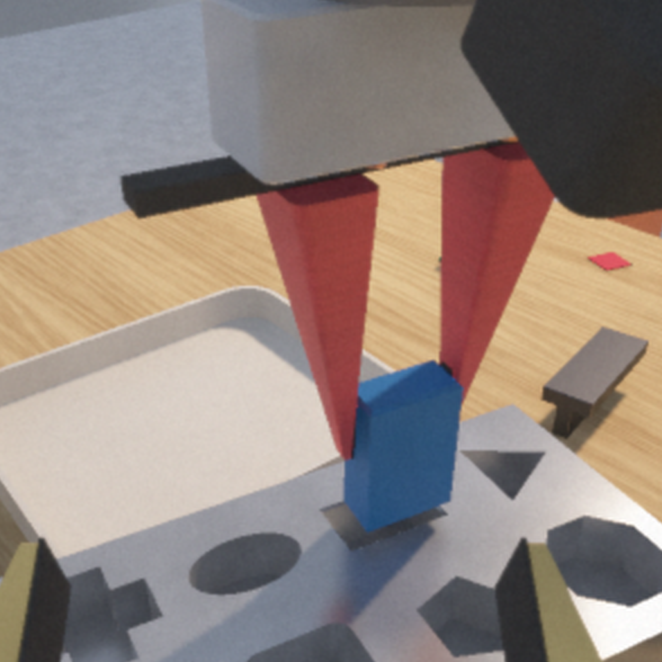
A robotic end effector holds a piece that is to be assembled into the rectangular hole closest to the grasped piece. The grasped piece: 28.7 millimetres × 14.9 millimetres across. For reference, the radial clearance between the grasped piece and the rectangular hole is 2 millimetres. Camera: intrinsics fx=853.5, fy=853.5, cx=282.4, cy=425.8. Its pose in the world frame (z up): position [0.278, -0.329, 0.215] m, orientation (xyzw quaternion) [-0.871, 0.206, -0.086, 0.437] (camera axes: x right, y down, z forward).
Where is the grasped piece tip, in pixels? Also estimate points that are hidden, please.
(396, 504)

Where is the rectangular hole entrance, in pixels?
(383, 512)

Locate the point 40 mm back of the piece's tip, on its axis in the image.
(402, 400)

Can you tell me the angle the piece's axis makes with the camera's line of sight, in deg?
46°

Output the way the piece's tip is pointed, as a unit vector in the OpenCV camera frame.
[0.04, 0.77, 0.63]

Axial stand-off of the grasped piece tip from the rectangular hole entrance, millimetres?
5.4 mm

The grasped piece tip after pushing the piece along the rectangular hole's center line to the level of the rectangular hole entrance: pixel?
(396, 516)

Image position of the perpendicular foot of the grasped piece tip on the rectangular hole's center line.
(383, 499)

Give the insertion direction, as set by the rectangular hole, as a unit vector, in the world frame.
[0.00, 0.00, -1.00]

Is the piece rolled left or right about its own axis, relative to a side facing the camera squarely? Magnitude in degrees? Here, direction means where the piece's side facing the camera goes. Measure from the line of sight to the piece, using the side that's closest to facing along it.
Right, 33°

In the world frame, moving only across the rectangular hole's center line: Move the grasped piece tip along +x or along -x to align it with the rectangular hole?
-x

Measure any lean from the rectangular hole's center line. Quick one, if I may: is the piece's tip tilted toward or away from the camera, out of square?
Away

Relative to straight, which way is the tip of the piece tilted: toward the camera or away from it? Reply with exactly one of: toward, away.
away

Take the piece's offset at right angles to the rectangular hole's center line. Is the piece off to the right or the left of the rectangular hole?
It's off to the right.

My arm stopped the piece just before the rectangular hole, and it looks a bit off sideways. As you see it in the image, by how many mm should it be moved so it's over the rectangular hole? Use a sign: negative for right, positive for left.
+4.0 mm

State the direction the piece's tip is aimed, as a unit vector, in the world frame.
[0.03, 0.03, -1.00]

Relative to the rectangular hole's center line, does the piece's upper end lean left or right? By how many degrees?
0°

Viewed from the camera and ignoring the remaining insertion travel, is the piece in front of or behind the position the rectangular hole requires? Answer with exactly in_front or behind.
in_front

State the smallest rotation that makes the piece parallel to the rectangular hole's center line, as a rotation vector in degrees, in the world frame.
[-2, 2, 0]

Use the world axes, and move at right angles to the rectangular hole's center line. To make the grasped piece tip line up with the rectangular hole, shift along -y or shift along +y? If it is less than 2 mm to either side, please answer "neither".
+y
